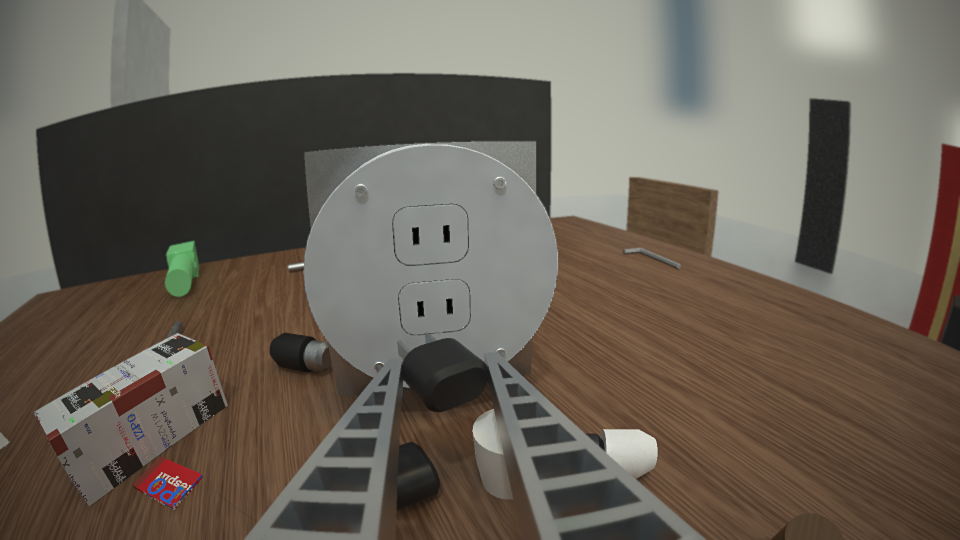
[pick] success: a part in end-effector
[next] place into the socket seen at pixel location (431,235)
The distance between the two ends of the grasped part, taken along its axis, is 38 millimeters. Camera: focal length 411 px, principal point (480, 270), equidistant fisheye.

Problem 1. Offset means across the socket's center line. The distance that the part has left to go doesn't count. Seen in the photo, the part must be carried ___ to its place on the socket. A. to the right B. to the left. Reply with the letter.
A
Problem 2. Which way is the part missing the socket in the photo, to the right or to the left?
It's missing it to the left.
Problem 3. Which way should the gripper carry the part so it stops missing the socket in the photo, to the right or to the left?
It should carry it to the right.
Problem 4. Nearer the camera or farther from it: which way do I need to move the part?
Nearer the camera.
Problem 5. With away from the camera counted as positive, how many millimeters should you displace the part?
-39.3 mm
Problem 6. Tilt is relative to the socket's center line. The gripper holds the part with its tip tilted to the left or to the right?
The tip is tilted to the left.
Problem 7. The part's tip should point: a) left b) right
b
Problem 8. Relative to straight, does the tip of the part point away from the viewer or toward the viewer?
toward
